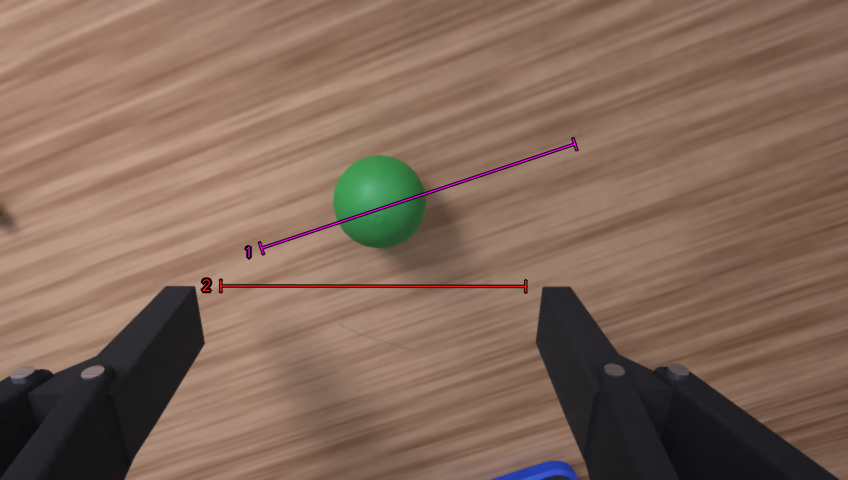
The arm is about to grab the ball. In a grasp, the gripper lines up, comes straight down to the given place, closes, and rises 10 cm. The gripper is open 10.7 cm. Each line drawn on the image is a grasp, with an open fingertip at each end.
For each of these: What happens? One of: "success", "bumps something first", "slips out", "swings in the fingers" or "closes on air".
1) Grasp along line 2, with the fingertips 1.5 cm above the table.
closes on air
